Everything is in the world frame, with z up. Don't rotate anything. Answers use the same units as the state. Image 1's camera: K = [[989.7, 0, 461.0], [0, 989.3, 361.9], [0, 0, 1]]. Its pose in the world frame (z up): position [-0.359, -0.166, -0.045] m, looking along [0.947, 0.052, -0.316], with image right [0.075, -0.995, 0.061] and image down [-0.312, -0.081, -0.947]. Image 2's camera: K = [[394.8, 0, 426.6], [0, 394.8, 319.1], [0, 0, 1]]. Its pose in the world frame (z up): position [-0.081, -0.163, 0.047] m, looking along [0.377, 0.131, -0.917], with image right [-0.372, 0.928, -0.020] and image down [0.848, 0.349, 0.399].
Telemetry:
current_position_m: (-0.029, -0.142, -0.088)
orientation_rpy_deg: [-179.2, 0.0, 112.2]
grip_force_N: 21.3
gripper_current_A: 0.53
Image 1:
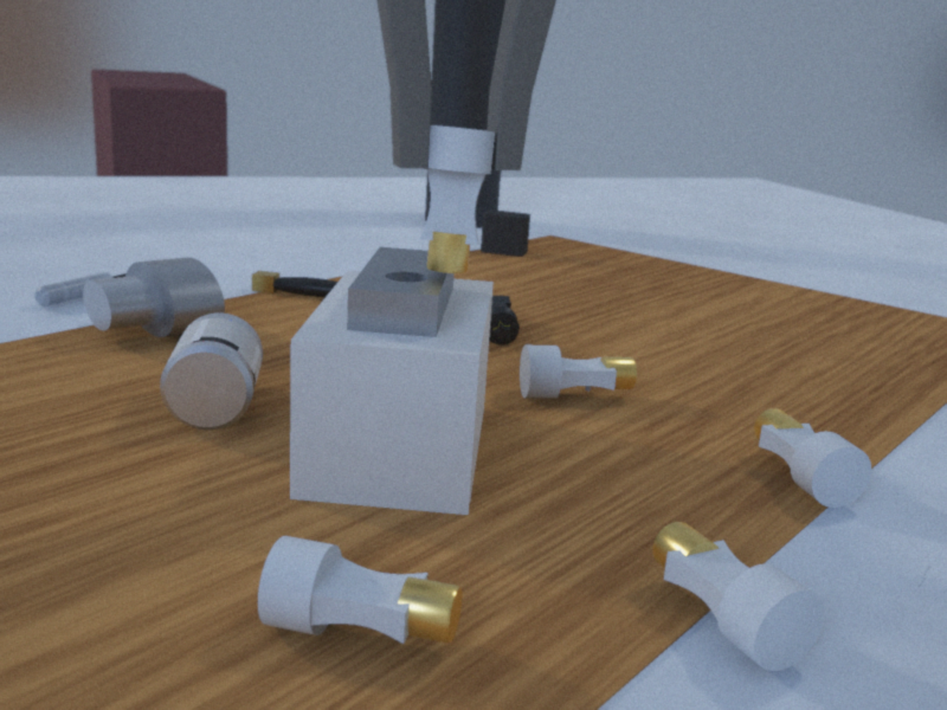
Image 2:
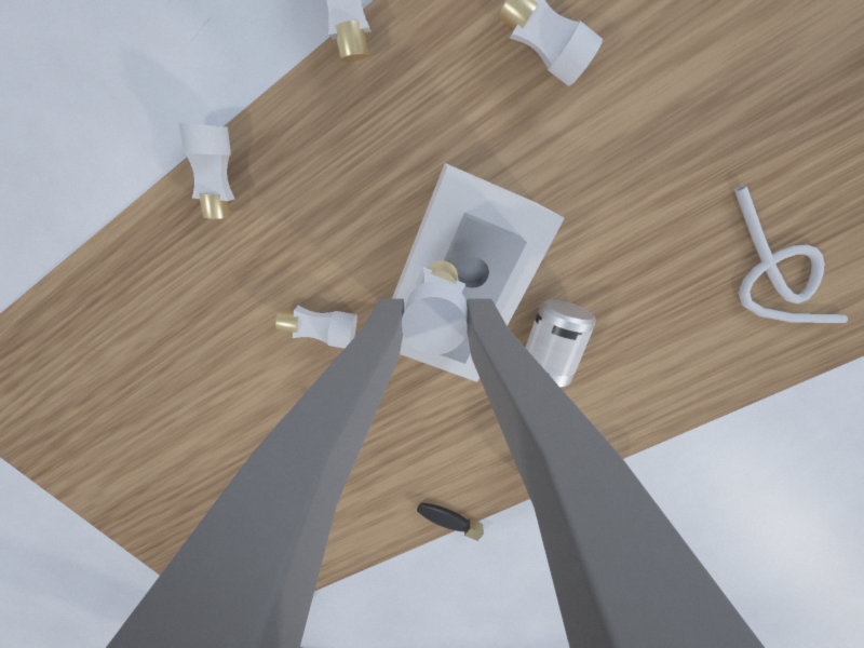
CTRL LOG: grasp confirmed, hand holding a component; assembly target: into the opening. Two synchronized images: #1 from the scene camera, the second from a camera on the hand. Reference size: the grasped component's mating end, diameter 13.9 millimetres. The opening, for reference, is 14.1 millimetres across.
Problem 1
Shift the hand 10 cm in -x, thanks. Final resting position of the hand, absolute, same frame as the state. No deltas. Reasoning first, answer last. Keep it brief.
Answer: Now at (-0.029, -0.142, -0.088)
Move by (-0.100, 0.000, 0.000)
x: -0.029 - 0.100 = -0.129
y: -0.142 + 0.000 = -0.142
z: -0.088 + 0.000 = -0.088
So: (-0.129, -0.142, -0.088)

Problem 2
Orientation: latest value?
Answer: [-179.2, 0.0, 112.2]
